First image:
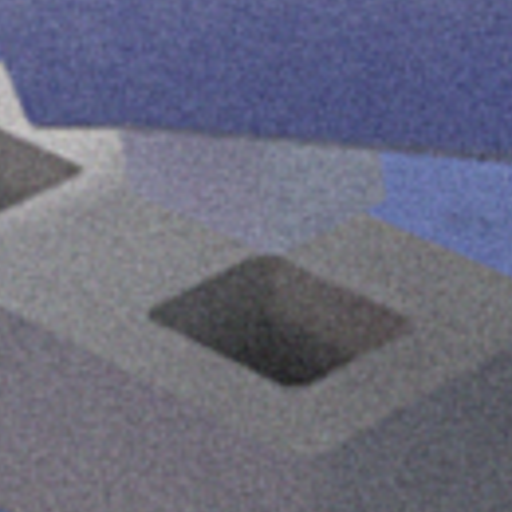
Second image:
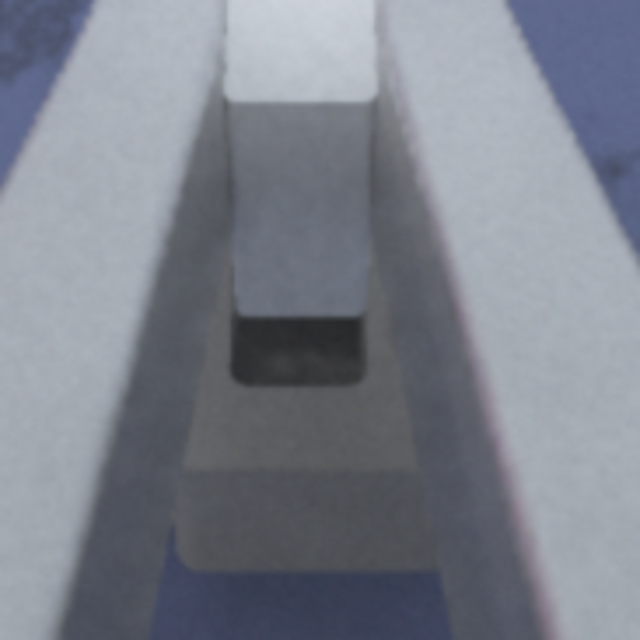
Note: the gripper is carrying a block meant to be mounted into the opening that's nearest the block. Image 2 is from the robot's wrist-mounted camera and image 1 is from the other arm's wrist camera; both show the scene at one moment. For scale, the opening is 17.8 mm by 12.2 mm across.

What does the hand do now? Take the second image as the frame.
It's lined up and straight, so guide it straight in.
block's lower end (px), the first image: [257, 193]
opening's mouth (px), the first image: [279, 318]
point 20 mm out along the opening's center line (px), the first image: [236, 65]
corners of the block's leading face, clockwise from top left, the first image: [124, 188], [241, 132], [392, 197], [274, 258]
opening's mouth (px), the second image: [298, 293]
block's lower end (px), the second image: [300, 230]
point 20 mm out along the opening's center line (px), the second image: [298, 167]
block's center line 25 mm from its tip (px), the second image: [300, 47]
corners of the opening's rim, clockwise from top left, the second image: [235, 209], [361, 209], [367, 386], [229, 386]
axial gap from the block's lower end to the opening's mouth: 0.0101 m
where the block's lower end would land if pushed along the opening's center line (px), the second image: [300, 290]
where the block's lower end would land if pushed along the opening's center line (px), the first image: [278, 316]
